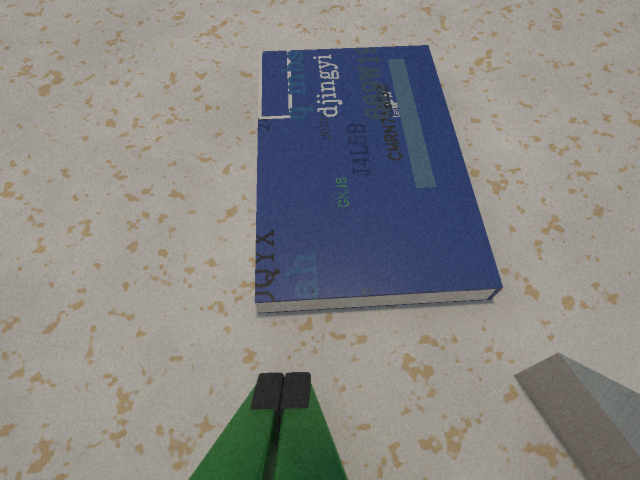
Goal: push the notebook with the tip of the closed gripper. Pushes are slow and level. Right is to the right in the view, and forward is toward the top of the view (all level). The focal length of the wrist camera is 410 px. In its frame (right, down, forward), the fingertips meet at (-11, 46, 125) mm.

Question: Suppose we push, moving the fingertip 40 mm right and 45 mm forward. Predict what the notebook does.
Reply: It slides, and turns counterclockwise by about 10° (seen from above).

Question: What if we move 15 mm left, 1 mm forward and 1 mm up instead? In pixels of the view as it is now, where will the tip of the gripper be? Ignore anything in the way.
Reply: (235, 386)

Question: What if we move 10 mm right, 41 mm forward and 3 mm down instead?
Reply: (317, 273)

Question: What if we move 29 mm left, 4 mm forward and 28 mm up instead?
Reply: (160, 354)

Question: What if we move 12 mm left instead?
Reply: (244, 390)
